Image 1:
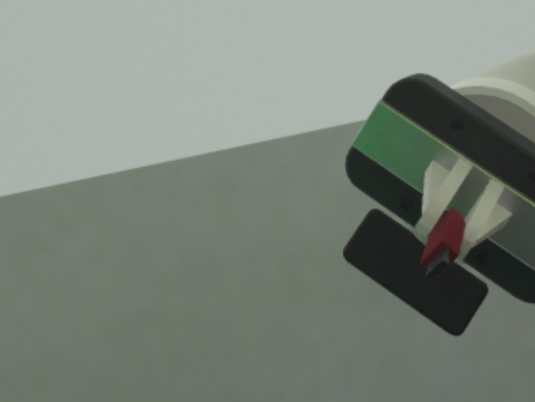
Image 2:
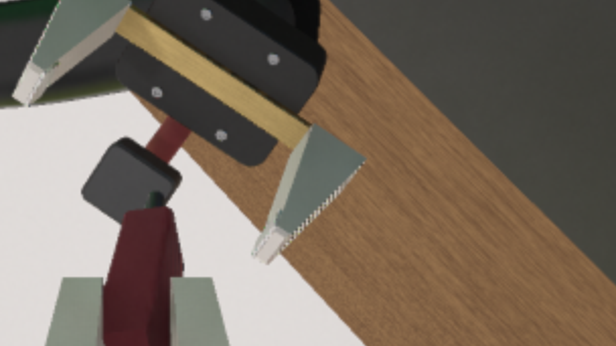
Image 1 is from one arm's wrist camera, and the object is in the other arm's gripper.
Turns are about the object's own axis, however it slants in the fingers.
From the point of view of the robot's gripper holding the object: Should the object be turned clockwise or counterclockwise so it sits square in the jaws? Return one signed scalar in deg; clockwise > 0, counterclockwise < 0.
11.0

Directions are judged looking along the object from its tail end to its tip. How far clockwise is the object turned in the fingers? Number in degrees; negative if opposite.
-11.0

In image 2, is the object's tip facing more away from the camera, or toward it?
Away
